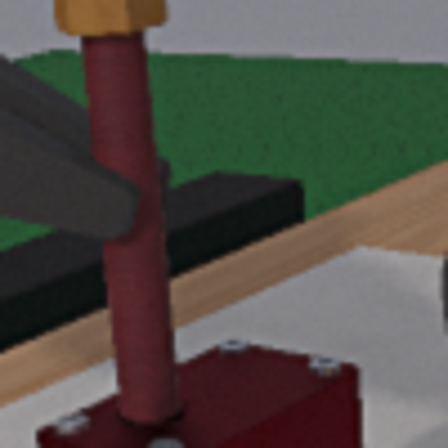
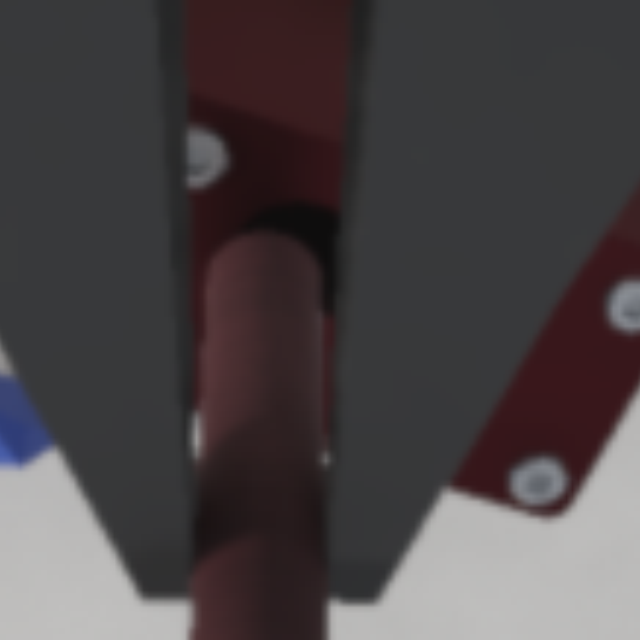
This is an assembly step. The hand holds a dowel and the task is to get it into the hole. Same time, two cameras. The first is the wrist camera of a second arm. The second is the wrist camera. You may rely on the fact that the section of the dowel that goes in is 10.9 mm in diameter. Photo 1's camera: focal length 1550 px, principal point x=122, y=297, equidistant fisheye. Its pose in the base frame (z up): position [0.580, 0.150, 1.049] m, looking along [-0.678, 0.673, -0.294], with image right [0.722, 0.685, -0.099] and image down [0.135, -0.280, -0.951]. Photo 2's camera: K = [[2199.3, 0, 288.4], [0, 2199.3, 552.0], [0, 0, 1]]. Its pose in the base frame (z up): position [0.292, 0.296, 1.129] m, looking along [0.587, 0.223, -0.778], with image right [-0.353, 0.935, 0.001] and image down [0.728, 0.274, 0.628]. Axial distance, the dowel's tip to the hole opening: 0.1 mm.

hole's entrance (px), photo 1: x=153, y=411
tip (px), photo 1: x=151, y=418
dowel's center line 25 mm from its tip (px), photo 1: x=138, y=285
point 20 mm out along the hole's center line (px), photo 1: x=143, y=307
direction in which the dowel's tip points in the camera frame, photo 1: [0.10, 0.95, 0.29]
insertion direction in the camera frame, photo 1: [0.10, 0.95, 0.29]
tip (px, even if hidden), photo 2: x=264, y=271
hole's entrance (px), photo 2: x=298, y=262
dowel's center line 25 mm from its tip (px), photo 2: x=262, y=422
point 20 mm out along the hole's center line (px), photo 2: x=300, y=380
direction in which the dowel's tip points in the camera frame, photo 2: [0.00, -0.63, 0.78]
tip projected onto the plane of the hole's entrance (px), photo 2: x=264, y=271
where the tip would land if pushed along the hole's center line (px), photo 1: x=151, y=419
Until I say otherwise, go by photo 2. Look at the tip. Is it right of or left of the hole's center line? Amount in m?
0.003 m left
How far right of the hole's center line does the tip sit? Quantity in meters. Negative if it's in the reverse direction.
-0.003
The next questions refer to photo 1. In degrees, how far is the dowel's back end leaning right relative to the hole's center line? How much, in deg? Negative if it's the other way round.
0
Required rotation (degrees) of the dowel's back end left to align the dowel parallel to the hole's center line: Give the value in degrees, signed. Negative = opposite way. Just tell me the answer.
0
